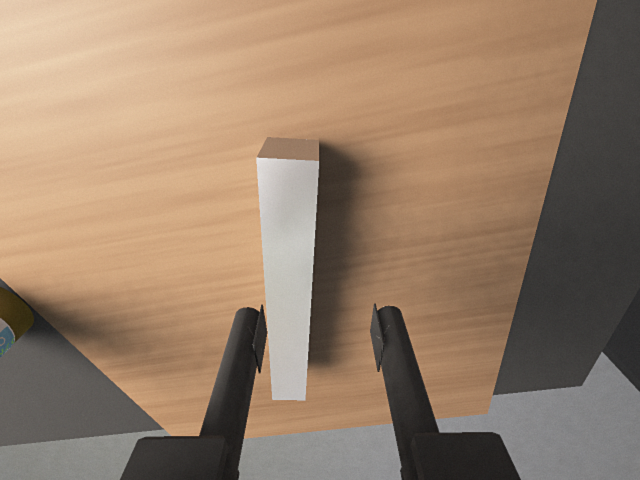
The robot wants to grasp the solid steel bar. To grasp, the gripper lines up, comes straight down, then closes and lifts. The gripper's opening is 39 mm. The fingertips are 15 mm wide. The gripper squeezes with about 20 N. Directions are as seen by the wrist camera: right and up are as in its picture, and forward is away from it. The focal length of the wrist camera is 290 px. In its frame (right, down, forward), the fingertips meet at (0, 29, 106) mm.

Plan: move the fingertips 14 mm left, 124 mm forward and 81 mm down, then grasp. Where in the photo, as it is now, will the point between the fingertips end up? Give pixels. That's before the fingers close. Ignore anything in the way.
(301, 377)

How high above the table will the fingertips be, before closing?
5 mm

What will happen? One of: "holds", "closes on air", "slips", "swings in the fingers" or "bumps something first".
closes on air

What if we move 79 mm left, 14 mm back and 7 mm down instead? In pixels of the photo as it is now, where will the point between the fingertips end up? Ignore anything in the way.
(68, 353)

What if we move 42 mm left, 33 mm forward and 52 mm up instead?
(231, 192)

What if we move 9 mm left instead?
(294, 318)

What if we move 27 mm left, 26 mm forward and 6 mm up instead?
(260, 289)
